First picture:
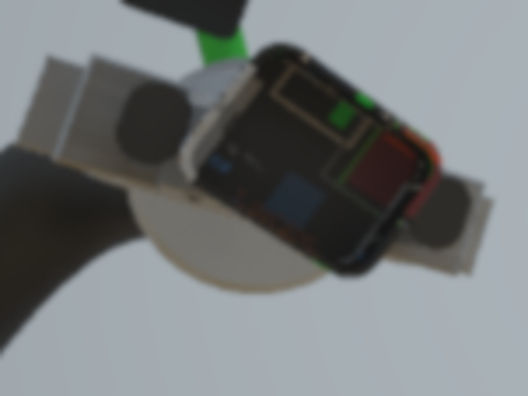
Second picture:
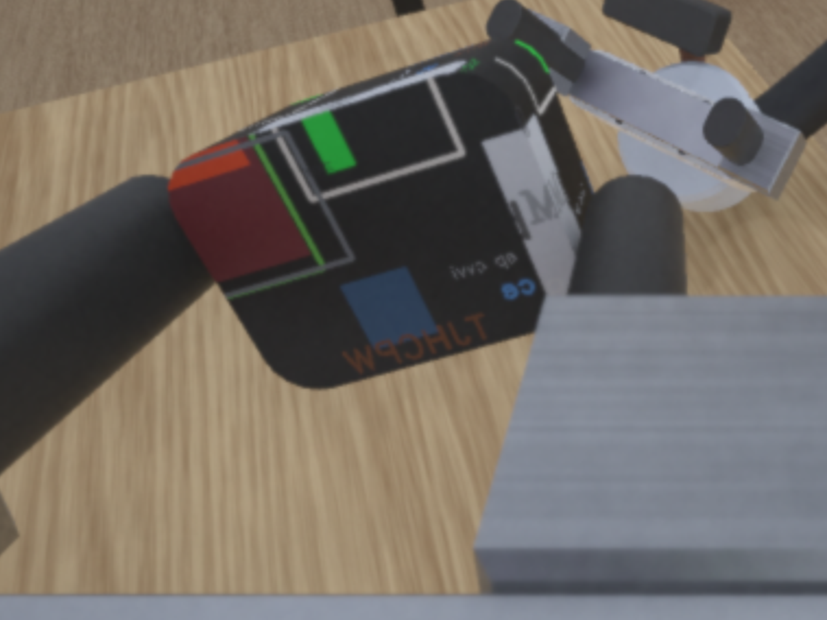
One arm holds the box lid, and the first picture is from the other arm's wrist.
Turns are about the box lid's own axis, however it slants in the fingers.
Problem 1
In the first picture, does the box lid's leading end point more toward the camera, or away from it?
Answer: Toward
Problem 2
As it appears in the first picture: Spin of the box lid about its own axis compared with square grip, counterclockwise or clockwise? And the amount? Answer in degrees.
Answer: 17.3° clockwise
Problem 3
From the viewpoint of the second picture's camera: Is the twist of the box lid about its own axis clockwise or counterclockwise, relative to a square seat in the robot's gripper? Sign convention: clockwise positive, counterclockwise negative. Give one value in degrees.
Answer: -17.3
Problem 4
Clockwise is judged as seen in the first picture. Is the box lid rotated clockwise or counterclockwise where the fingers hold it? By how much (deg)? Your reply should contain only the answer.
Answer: 17.3° clockwise
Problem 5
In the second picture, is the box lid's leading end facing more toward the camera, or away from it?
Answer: Away
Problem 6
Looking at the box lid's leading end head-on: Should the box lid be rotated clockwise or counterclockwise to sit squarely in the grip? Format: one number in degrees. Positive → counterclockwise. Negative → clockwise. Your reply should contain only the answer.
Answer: 17.3
